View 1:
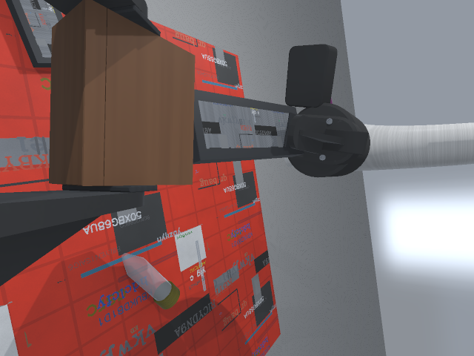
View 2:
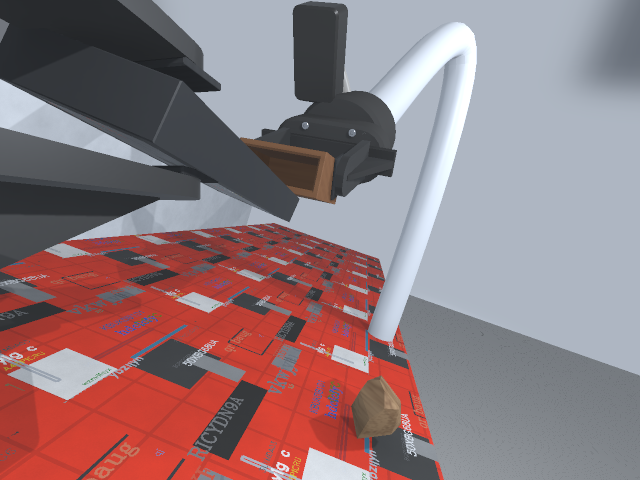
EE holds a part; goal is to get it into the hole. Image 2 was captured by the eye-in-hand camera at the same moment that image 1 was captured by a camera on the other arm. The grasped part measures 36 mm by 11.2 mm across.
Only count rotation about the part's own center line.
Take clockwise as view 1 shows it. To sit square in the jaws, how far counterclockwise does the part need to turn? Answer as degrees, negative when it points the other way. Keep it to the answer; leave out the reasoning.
-21

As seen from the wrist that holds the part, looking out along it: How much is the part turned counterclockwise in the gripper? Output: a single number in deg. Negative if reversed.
-21

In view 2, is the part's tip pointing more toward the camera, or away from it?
away

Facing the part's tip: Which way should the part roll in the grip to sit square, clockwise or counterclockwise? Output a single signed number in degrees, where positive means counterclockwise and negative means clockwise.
-21
